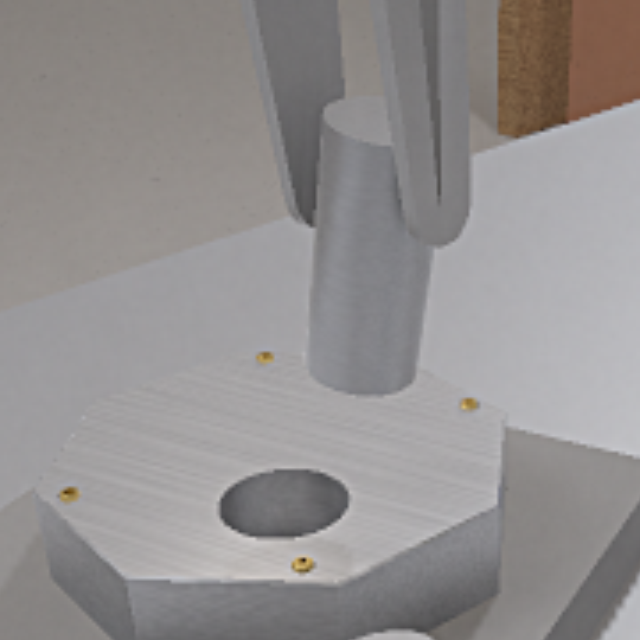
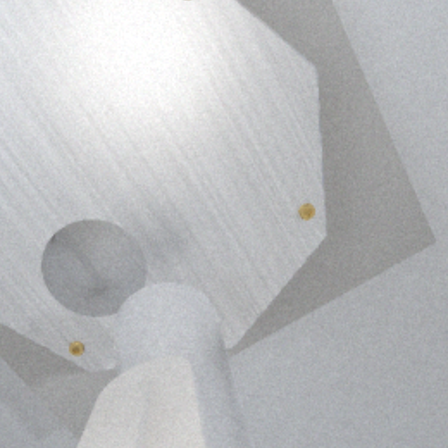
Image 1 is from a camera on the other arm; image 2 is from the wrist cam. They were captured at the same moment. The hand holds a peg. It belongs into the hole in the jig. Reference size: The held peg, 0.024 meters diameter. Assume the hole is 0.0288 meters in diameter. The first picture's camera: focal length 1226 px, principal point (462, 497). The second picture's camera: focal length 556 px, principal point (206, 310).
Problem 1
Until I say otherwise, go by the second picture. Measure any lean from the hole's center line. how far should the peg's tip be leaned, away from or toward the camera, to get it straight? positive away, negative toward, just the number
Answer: +8°

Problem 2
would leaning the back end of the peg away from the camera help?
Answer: no

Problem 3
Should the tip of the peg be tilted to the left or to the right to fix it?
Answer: The tip should be tilted to the right.

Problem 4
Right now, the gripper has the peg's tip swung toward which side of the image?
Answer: Left

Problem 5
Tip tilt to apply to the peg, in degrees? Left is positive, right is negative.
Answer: -6°

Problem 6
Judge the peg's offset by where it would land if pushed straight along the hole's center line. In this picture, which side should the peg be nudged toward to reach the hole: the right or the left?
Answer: It should be nudged toward the left.

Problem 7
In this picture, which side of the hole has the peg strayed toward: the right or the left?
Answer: It has strayed toward the right.
